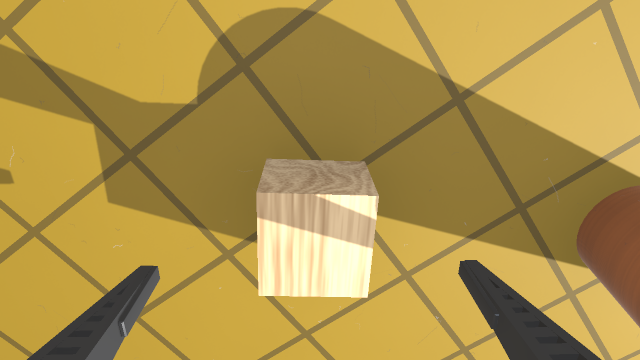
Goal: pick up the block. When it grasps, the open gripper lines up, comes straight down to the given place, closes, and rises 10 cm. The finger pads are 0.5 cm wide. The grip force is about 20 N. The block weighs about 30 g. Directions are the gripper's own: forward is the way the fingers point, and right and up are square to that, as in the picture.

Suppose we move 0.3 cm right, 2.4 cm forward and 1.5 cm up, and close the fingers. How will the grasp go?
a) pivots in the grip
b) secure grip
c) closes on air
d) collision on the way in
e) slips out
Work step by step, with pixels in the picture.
Open fingertips: [182, 201] and [448, 198]
Their height above the table: 0.9 cm
Way in: clear.
The fingers overlap it by 2.4 cm from their tips.
Width at the pads: 3.8 cm
Once gripped, the pads press on it head-on.
Weight: about 30 g
Center of mass: [314, 224], 0.7 cm horizontally from the middle of where it's gripped
The pads can hold that.
Answer: b

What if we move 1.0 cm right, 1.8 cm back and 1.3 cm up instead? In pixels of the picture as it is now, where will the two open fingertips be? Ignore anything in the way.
[164, 272] and [521, 266]

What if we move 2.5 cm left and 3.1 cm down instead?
[105, 342] and [382, 336]

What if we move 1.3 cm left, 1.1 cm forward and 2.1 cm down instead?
[145, 300] and [408, 295]

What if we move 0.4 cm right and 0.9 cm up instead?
[165, 248] and [472, 243]
